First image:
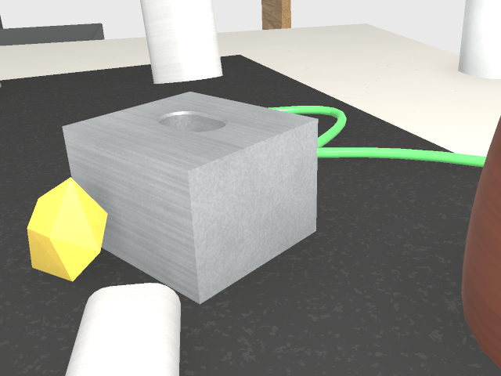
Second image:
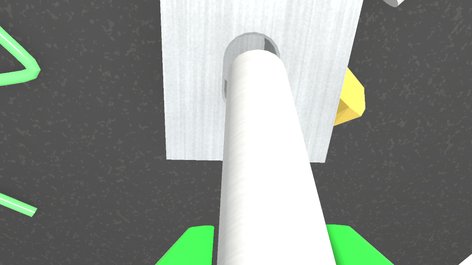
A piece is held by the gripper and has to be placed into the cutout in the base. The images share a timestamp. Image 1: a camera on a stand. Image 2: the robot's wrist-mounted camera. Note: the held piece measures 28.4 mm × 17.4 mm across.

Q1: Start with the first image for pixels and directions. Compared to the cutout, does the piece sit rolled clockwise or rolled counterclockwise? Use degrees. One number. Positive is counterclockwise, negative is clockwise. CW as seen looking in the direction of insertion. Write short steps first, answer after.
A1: Across its tip, its midline runs from (161, 82) to (216, 77)
Matched to the cutout, that would run from (164, 81) to (213, 77)
So it's rolled about 5° counterclockwise
So: 5
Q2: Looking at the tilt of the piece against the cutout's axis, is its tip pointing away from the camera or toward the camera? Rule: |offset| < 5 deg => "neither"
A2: Toward
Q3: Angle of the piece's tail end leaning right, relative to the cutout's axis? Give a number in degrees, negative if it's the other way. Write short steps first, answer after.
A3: Tip at (187, 79)
20 mm back along its center line: (179, 23)
If it were straight, that would be at (183, 23)
The difference has a component of 3.9 px left
At about 2.84 px/mm, that's 3.9 / 2.84 = 1.4 mm
Its tail end leans asin(1.4 / 20) = 4° that way, so its tip points right
So: -4
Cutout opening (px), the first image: (191, 120)
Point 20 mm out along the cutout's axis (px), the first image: (187, 67)
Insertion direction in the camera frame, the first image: [0.04, 0.91, 0.41]
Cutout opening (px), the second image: (250, 77)
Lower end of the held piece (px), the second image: (256, 93)
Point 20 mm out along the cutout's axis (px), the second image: (257, 98)
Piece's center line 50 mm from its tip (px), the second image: (268, 234)
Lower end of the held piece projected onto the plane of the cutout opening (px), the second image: (250, 77)
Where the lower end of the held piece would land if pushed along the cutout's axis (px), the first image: (191, 120)
